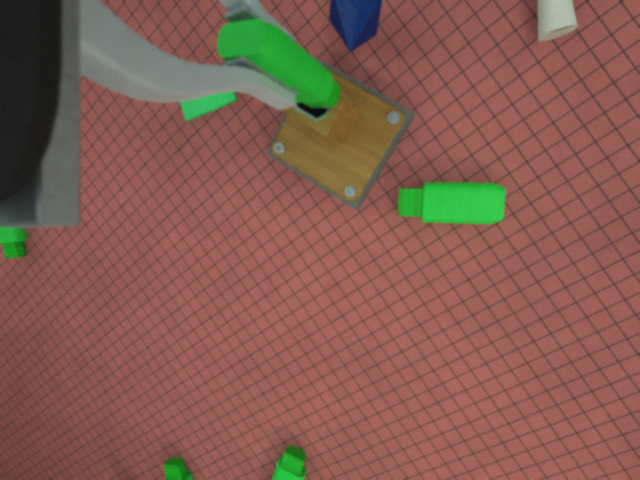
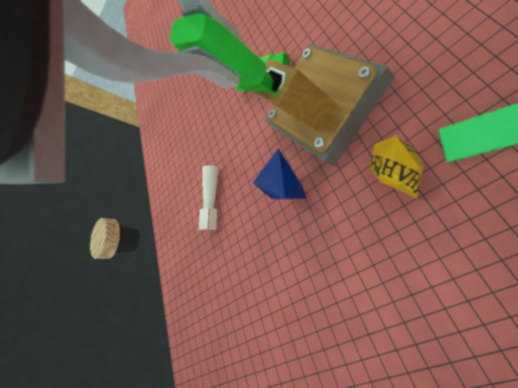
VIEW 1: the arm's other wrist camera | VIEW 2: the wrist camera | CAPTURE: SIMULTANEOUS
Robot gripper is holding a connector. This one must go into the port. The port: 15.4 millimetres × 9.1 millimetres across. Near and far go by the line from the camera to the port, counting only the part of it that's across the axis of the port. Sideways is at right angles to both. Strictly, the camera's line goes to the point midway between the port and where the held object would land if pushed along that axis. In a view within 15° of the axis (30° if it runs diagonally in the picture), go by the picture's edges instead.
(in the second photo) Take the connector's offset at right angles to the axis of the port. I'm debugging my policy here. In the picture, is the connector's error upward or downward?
Downward
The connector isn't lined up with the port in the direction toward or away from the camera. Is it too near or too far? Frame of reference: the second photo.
Too far
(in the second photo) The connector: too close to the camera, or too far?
Too far
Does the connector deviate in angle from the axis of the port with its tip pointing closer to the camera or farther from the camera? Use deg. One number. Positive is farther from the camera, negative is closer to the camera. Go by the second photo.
14
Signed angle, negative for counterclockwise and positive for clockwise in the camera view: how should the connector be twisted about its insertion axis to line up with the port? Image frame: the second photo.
24°
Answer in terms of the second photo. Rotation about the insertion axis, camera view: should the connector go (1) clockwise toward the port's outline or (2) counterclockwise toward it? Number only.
1
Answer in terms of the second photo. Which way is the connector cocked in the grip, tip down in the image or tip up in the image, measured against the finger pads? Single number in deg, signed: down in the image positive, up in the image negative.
2
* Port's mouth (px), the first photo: (311, 103)
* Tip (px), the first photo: (323, 97)
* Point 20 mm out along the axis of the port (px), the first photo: (296, 93)
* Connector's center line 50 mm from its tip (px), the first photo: (247, 44)
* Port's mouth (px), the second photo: (272, 80)
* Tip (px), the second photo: (260, 83)
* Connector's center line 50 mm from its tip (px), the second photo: (193, 34)
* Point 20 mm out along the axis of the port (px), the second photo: (245, 60)
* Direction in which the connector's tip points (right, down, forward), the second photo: [0.52, 0.04, 0.85]
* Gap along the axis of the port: 2.1 mm
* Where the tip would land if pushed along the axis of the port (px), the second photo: (263, 85)
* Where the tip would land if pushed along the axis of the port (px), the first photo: (324, 98)
